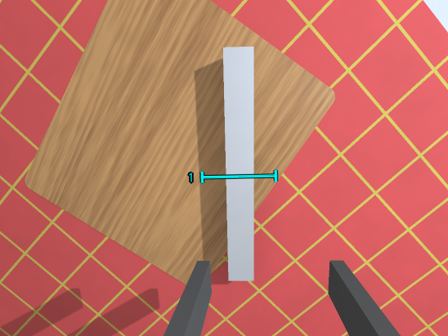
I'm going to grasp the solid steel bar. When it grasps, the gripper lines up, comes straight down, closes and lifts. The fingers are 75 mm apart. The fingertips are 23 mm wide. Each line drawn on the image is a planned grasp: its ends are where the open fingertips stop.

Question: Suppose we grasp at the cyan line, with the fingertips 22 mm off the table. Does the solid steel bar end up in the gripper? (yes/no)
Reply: yes
